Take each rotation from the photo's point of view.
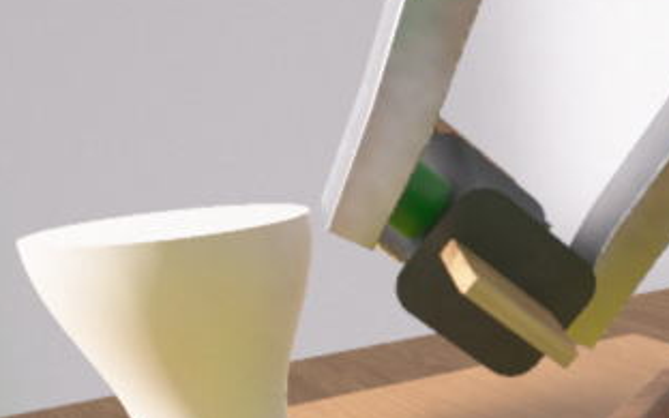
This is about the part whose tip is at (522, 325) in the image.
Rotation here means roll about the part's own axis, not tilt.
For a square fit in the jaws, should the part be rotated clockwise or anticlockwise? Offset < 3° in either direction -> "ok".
Anticlockwise
